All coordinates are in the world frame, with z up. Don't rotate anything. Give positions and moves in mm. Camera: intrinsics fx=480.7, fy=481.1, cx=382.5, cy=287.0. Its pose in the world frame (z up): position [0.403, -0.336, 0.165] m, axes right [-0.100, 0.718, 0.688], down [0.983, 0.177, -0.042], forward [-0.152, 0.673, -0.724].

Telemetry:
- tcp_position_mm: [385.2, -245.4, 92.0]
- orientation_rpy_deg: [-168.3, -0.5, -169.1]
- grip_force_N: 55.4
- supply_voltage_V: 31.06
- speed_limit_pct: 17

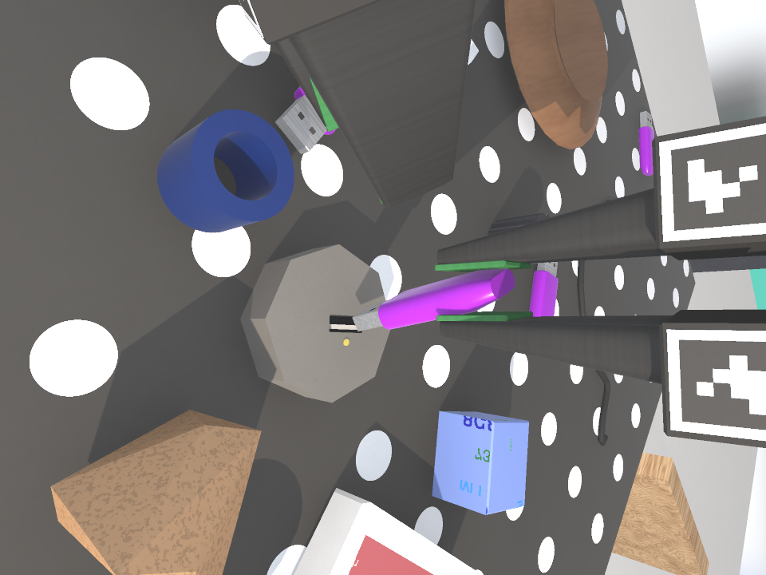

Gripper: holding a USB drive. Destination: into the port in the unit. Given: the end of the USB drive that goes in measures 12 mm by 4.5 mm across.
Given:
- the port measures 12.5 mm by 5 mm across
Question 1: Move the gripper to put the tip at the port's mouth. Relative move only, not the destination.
[2.6, -3.5, -5.3]
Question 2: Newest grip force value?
55.4 N
